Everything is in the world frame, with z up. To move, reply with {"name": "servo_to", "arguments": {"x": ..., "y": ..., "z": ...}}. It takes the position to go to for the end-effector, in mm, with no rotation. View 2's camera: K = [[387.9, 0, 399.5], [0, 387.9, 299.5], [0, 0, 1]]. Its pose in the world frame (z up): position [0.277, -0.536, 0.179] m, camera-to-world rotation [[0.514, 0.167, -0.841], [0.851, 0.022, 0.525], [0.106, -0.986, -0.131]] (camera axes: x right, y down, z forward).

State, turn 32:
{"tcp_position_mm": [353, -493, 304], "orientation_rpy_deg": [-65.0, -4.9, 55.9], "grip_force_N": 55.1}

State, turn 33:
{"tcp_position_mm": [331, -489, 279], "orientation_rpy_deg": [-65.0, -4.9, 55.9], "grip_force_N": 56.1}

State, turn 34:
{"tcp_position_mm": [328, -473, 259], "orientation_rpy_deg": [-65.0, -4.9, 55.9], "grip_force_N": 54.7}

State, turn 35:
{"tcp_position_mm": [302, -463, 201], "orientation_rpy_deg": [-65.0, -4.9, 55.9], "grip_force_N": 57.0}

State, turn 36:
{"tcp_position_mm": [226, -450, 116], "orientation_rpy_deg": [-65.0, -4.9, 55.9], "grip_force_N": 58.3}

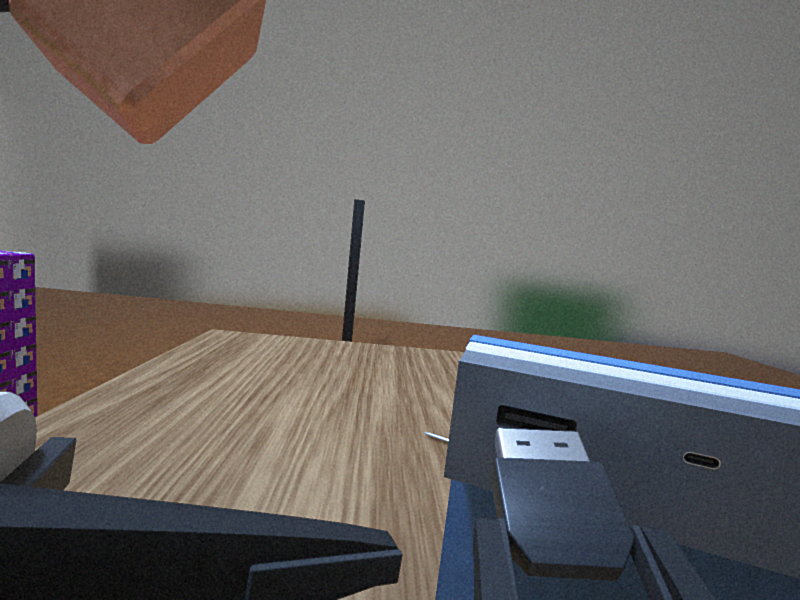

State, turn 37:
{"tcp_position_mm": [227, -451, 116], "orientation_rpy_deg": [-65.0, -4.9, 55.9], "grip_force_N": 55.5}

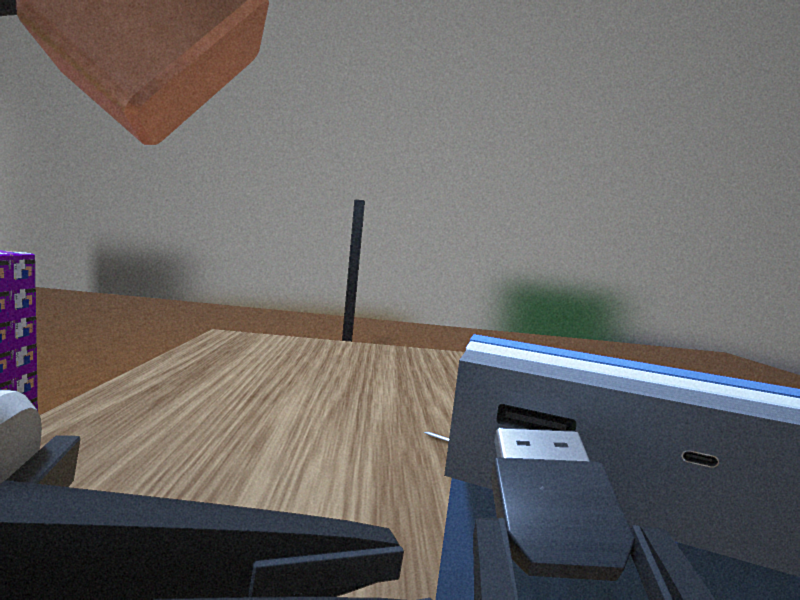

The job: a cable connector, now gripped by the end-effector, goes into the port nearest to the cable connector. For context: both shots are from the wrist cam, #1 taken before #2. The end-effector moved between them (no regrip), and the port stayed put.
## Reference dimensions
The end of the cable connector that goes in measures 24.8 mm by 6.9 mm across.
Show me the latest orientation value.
[-65.0, -4.9, 55.9]
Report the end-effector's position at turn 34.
[328, -473, 259]
